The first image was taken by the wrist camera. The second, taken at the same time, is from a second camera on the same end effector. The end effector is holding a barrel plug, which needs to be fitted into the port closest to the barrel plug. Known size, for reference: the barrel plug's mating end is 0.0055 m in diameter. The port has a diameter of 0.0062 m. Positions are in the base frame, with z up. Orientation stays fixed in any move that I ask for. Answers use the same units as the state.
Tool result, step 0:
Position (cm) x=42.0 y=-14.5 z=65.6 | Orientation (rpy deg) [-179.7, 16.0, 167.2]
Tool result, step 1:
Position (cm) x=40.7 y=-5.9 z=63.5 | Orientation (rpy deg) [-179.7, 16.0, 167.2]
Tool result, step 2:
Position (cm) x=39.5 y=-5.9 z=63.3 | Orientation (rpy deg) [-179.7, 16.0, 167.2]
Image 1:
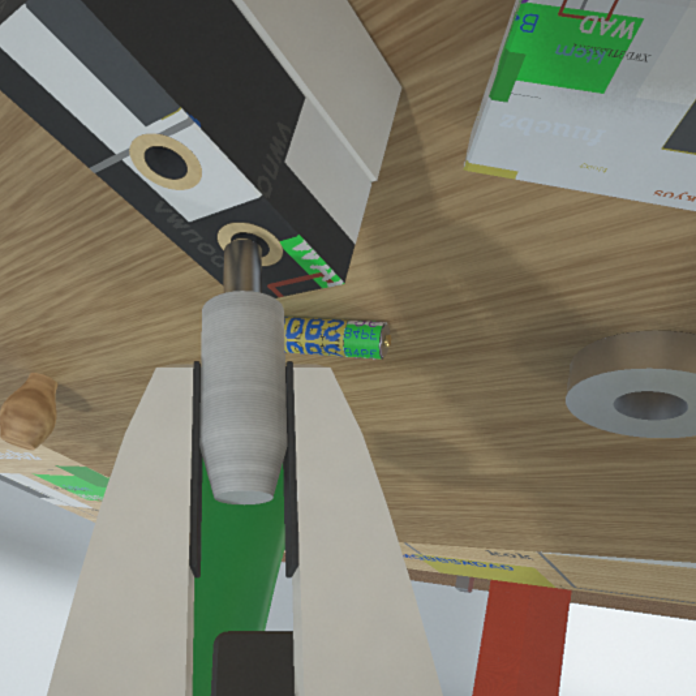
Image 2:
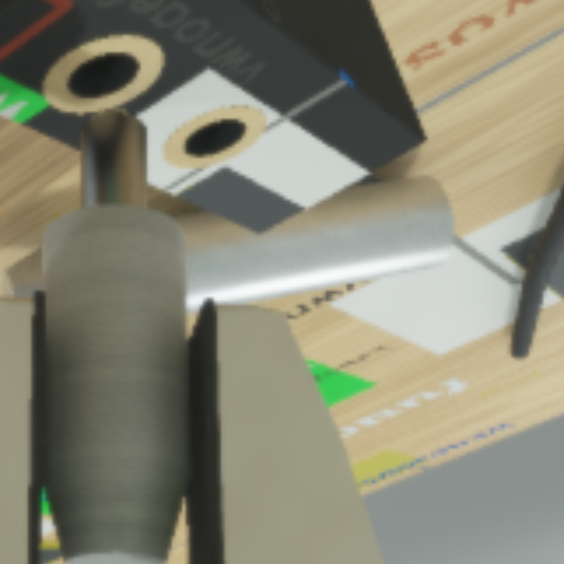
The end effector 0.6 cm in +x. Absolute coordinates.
x=40.1 y=-5.9 z=63.3

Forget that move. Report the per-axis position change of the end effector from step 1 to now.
x=-1.2 y=0.0 z=-0.2
